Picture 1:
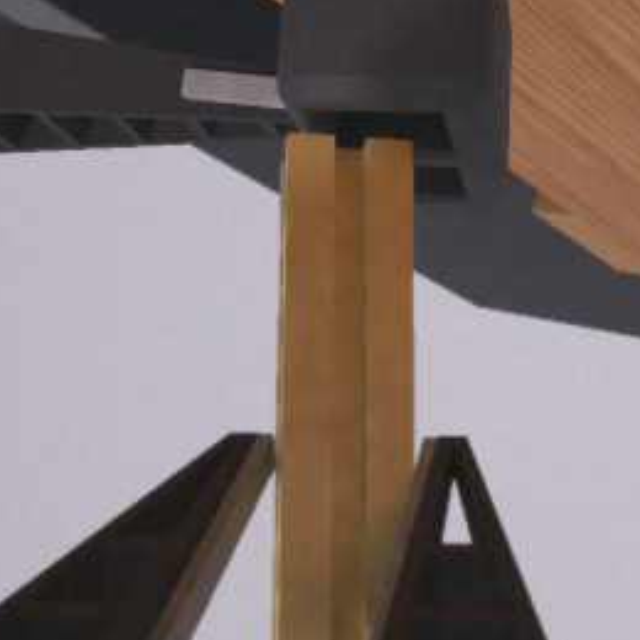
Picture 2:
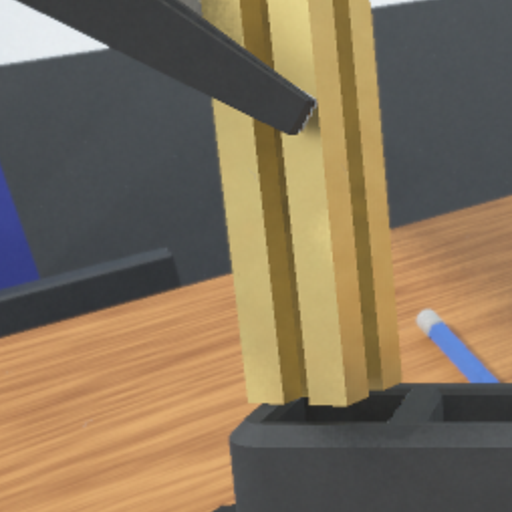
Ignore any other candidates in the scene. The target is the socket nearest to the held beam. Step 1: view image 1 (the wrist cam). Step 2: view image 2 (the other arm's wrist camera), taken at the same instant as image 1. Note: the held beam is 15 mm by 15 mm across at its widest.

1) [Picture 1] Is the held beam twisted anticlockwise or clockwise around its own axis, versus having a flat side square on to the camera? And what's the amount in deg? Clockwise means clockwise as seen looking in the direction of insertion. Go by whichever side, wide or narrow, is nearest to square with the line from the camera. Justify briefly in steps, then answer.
Across its tip, its midline runs from (284, 154) to (403, 162)
Square to the camera, that would run from (284, 156) to (404, 160)
So it's rolled about 6° clockwise
Answer: 6 deg clockwise

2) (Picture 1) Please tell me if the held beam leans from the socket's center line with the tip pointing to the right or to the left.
left

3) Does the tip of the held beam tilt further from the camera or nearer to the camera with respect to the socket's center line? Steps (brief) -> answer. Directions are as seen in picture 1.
If it were straight, the held beam would be seen about 72° from end-on
It's seen about 69° from end-on
Its rear end leans 72 - 69 = 3° nearer to the camera, so its tip points further from the camera
Answer: further

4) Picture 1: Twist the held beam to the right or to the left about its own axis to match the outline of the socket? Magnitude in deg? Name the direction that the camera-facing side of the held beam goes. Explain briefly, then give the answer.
Across its tip, its midline runs from (284, 154) to (403, 162)
Matched to the socket, that would run from (285, 160) to (403, 156)
So it's rolled about 16° to the right
Answer: 16 deg left

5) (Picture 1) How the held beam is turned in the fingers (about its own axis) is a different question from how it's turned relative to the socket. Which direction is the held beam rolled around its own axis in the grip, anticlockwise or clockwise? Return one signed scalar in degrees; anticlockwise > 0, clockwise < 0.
-16
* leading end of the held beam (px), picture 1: (344, 158)
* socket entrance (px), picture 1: (386, 135)
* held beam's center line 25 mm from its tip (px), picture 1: (343, 350)
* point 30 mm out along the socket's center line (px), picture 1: (374, 367)
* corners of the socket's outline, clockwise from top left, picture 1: (313, 112), (441, 115), (453, 156), (337, 154)
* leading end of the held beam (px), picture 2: (328, 392)
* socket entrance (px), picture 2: (341, 403)
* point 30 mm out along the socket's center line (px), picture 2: (325, 193)
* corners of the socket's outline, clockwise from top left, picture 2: (269, 420), (303, 389), (406, 389), (383, 420)
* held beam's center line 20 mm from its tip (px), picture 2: (313, 247)
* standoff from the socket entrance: 3.3 mm
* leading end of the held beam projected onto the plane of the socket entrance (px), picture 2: (329, 414)
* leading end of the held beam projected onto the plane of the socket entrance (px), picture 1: (346, 134)

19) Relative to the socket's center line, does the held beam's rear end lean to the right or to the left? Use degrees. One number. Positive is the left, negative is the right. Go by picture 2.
1
